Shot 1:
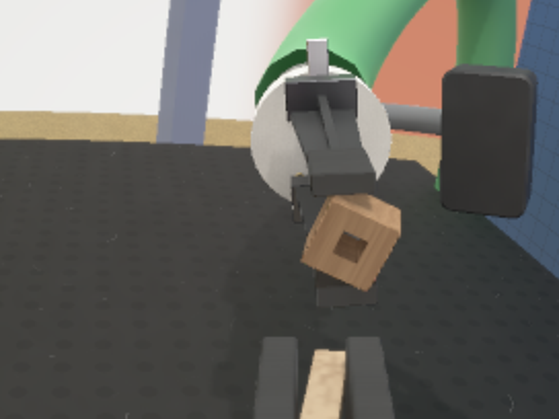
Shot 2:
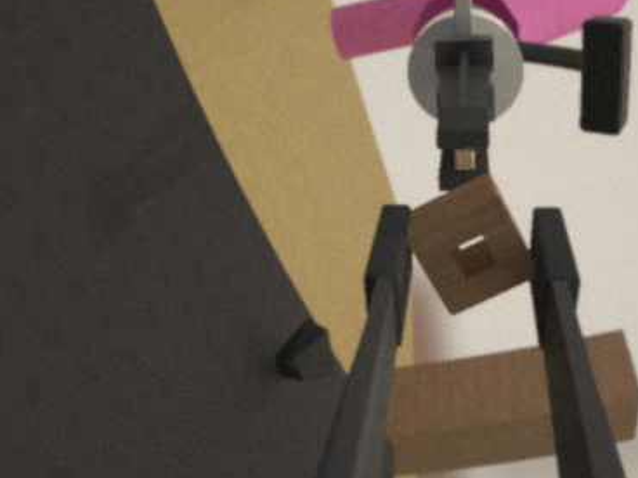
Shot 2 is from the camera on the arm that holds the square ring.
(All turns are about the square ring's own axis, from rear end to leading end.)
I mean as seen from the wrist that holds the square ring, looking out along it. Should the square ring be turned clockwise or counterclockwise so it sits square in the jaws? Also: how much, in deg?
27.4° clockwise
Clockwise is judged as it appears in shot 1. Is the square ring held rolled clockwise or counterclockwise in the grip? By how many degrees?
27.4° clockwise
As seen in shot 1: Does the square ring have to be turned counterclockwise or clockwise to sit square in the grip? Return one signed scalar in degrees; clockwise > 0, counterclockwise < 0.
-27.4
